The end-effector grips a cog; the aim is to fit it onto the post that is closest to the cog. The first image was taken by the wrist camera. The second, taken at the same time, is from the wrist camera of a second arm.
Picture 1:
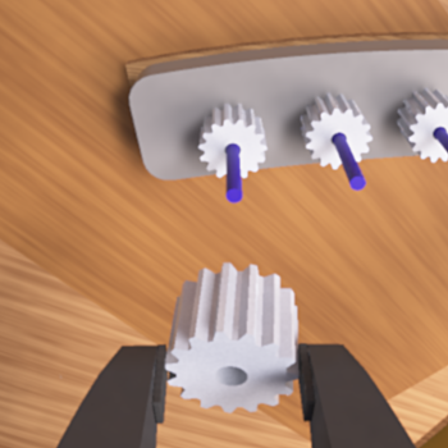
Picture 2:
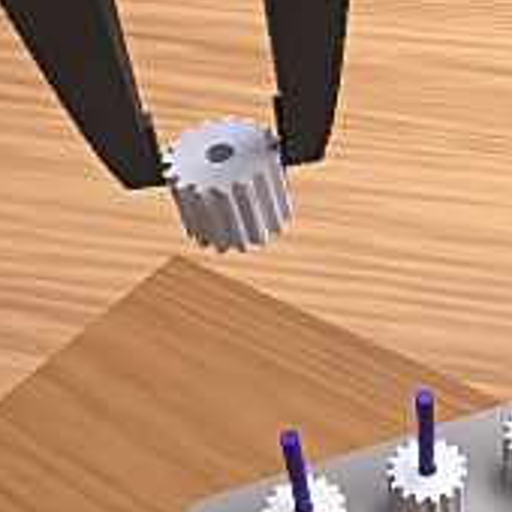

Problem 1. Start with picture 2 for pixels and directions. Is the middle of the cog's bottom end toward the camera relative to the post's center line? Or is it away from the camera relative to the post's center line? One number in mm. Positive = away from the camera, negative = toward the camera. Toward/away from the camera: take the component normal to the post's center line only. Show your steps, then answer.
Picture 2: leading end at (239, 214), post at (289, 437)
Picture 1: leading end at (236, 308), post at (234, 196)
Let g be the gap along the axis, d the offset away from picture 2's camera, and s the offset to the right in picture 2
s ≈ -0.5 mm
In picture 2 it looks 60.1 mm out along the axis: 0.64 g + 0.77 d = 60.1
In picture 1 it looks 26.8 mm out along the axis: 0.5 g - 0.87 d + 0.01 s = 26.8
Solving: g = 77.4 mm, d = 13.7 mm
So: 13.7
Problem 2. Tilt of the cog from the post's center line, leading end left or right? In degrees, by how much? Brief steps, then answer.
Leading end at (239, 214)
20 mm back along its center line: (220, 154)
If it were straight, that would be at (225, 149)
The difference has a component of 6.3 px left
At about 4.11 px/mm, that's 6.3 / 4.11 = 1.5 mm
Its rear end leans asin(1.5 / 20) = 4° that way, so its leading end points right
So: right, 4°
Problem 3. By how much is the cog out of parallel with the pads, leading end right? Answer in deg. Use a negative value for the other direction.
4
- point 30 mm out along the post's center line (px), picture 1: (235, 241)
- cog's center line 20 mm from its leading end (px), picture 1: (231, 374)
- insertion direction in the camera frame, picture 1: [-0.03, -0.69, 0.72]
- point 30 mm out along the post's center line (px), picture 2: (275, 373)
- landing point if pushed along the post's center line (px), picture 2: (280, 405)
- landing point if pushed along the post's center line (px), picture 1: (232, 162)
